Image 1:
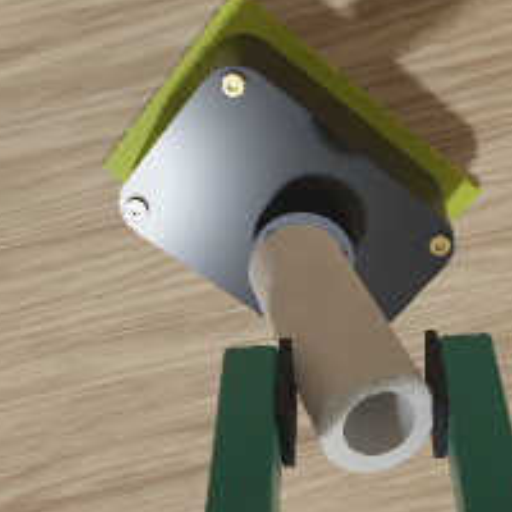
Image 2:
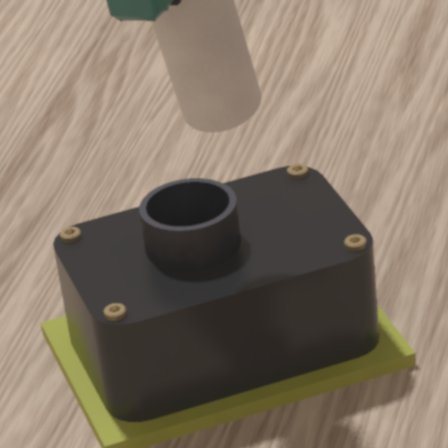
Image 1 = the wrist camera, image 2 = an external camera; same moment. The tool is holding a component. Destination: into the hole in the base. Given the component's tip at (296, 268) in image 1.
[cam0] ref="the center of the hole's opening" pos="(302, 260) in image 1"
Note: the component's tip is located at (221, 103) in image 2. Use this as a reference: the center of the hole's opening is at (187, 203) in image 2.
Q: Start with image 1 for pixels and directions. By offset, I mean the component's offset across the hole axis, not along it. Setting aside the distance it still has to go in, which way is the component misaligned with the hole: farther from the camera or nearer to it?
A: Nearer
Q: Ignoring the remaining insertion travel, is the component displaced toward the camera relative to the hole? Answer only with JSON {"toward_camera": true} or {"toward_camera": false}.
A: {"toward_camera": true}
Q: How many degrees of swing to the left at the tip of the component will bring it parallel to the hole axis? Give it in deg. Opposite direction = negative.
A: -15
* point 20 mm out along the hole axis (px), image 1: (300, 301)
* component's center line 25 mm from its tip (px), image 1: (328, 328)
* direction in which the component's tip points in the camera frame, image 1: [-0.33, -0.49, 0.81]
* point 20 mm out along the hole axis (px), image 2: (178, 133)
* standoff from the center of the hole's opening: 31 mm
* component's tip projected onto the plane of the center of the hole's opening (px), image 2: (234, 213)
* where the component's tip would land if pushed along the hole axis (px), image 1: (299, 207)
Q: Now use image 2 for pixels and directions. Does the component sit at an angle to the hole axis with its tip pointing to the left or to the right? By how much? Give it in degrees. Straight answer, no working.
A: 8° right
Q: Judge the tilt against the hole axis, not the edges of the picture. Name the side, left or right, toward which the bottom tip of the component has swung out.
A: right
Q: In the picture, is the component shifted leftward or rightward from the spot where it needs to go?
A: It's shifted rightward.
